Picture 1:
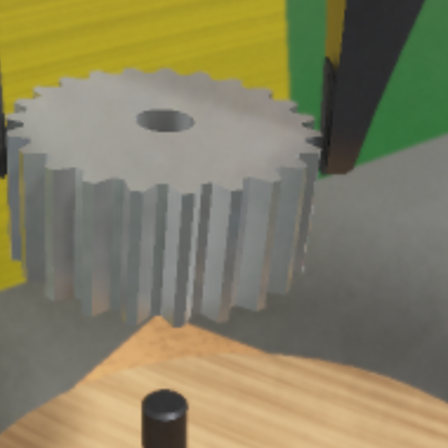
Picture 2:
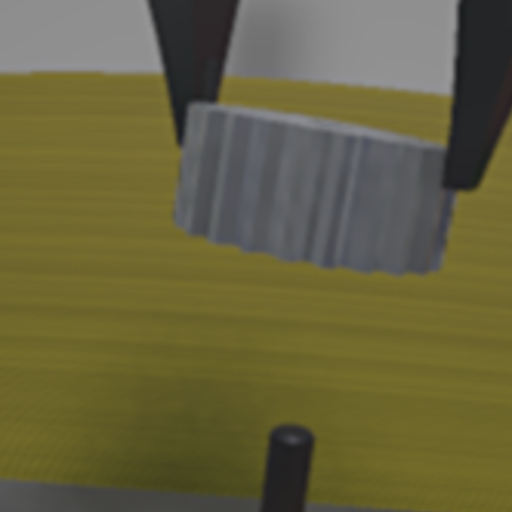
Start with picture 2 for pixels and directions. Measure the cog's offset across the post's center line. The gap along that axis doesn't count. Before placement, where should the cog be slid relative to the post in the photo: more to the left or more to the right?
It should be slid more to the right.

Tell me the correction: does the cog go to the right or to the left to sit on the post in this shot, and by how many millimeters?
To the right, 2.0 millimeters

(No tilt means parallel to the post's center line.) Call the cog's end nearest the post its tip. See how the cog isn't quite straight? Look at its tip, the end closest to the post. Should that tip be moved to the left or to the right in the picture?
Right

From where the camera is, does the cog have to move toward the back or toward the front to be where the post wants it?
back

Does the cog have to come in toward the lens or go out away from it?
out
